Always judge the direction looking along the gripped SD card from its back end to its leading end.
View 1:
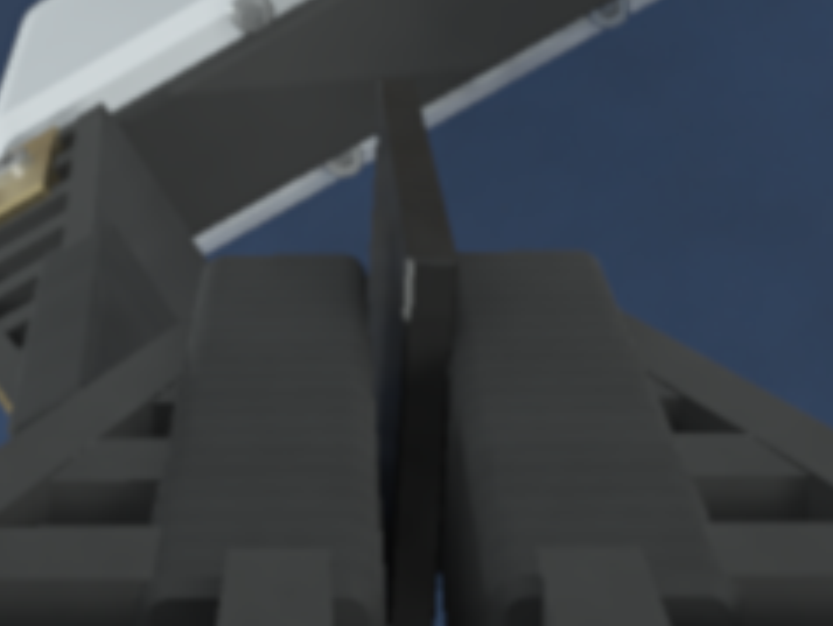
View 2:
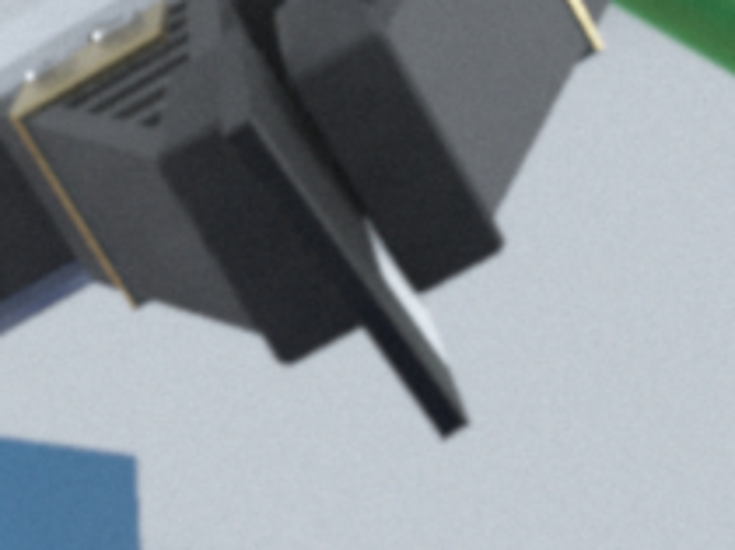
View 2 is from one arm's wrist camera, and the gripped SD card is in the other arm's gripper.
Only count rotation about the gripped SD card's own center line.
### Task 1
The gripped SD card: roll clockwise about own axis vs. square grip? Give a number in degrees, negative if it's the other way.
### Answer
4

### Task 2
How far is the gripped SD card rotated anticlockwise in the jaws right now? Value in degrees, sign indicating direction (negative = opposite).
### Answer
-4
